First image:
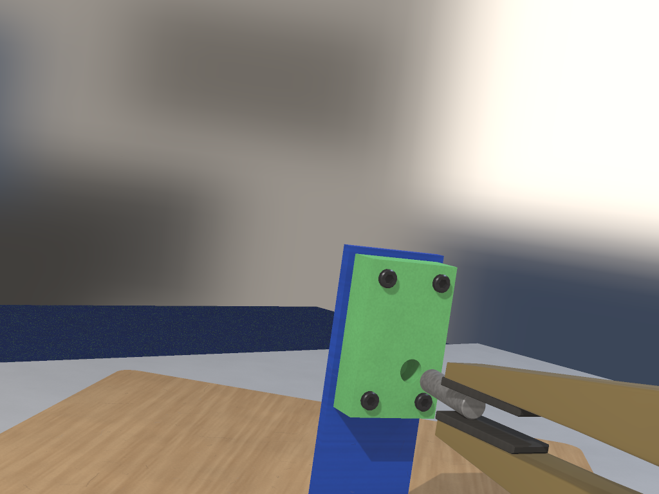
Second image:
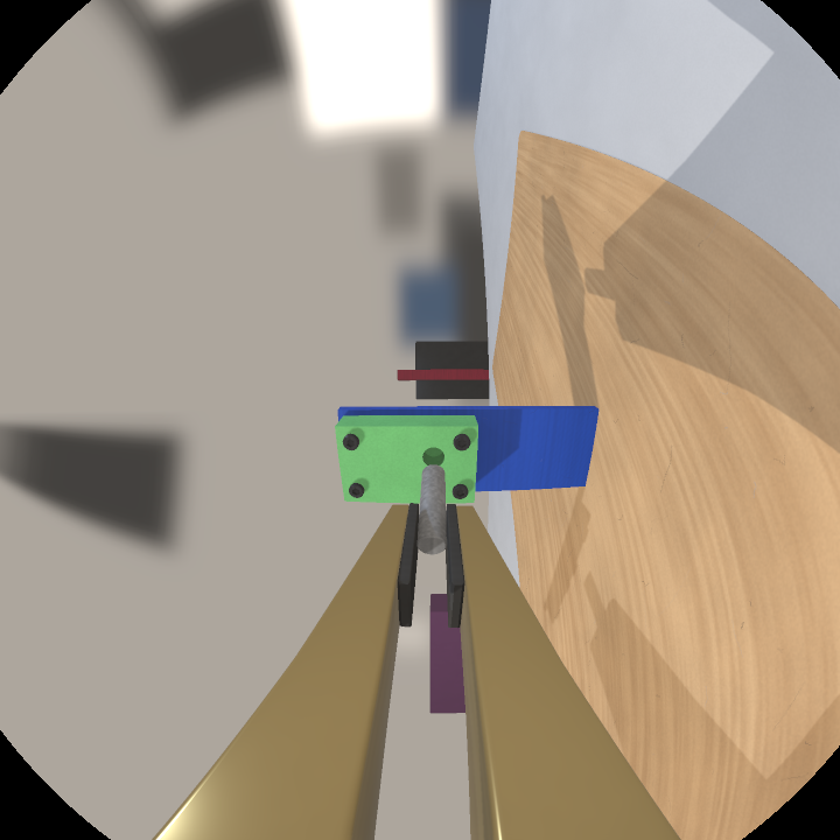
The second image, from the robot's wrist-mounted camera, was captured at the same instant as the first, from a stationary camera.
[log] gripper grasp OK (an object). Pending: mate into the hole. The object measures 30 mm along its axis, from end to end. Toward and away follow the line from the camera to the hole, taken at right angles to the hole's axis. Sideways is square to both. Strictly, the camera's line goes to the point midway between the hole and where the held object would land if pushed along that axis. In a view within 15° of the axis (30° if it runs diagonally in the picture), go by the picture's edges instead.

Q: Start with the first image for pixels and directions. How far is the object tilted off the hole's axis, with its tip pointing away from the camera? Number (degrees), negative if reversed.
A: 9

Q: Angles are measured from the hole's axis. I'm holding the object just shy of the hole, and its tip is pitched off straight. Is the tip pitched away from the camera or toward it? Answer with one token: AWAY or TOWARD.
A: AWAY
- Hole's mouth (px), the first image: x=410, y=371
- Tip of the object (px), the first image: x=430, y=380
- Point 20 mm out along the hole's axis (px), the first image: x=445, y=387
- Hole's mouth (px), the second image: x=433, y=457
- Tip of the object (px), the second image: x=433, y=473
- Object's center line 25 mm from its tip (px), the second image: x=432, y=532
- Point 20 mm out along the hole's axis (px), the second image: x=433, y=486
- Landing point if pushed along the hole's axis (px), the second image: x=433, y=457
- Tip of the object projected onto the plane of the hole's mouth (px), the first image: x=410, y=371
